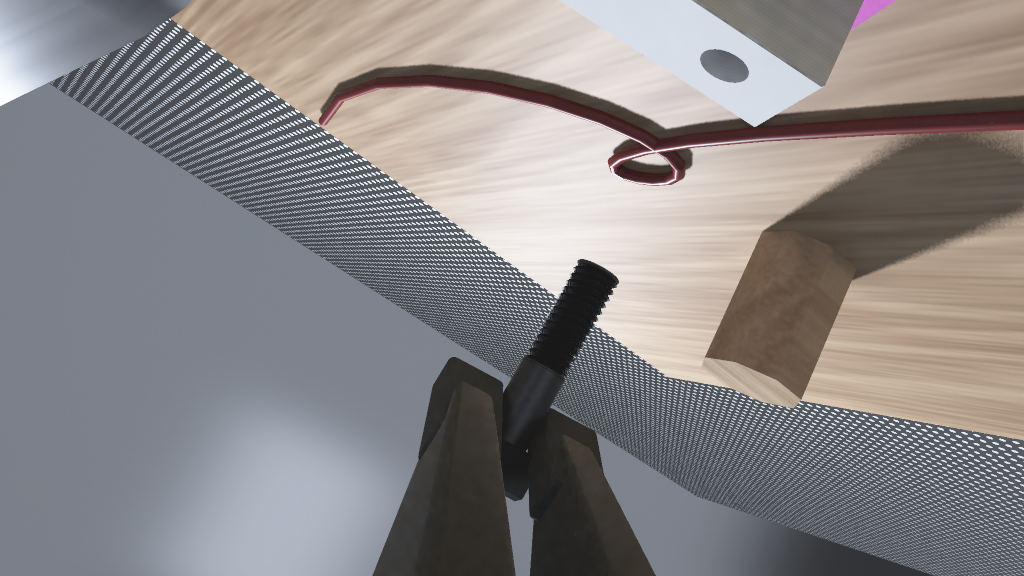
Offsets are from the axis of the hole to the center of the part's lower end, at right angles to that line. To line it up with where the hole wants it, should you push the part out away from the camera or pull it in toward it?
Pull in
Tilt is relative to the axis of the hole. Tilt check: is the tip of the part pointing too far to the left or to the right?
right
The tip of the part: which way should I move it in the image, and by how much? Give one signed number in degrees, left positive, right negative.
3°
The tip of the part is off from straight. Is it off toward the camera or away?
toward
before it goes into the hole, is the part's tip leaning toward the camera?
yes
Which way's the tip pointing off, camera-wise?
Toward the camera.
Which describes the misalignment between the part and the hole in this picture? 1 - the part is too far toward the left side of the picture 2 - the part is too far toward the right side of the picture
1
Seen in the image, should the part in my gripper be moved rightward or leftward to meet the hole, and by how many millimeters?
Rightward, 4 mm
